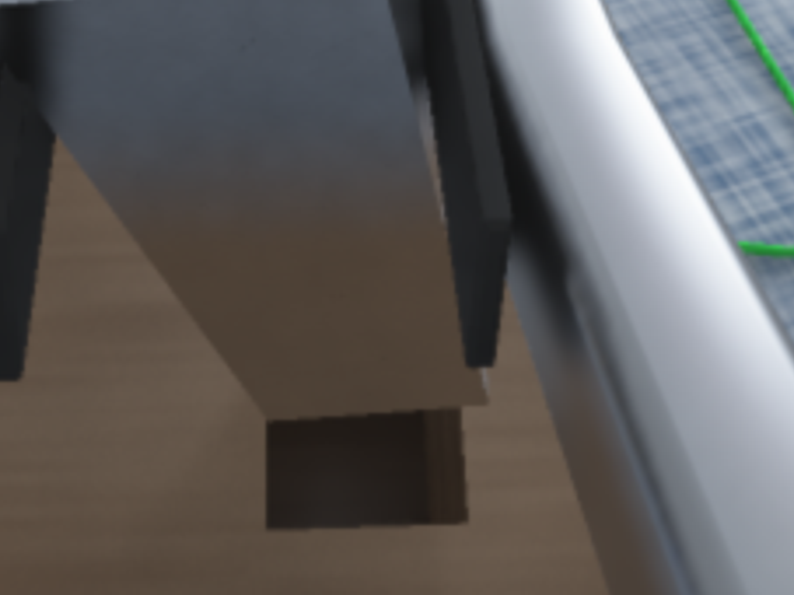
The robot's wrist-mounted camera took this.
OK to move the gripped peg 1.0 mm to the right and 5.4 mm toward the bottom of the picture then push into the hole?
Not yet. Tilt the gripped peg's tail end 11° to the right, pivoting on its tip. Then make that move, and push it straight in.

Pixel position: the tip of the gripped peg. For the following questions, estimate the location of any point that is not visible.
[374, 304]

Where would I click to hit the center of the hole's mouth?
[364, 421]

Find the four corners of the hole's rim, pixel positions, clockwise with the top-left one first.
[264, 325], [455, 320], [468, 523], [266, 530]

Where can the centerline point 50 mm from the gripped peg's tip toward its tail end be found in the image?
[310, 145]

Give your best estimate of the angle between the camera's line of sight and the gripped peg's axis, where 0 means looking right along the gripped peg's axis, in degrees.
18°

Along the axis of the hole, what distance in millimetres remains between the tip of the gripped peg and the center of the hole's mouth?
Hard to tell from nearly end-on: roughly 30 to 55 mm. A look from the side would settle it.

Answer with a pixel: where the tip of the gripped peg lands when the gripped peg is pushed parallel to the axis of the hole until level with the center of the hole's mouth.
[357, 380]

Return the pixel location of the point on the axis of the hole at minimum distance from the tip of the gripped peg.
[382, 350]

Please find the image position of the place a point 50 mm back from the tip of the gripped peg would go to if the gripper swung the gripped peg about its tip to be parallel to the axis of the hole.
[410, 147]

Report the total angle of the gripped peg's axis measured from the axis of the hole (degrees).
11°
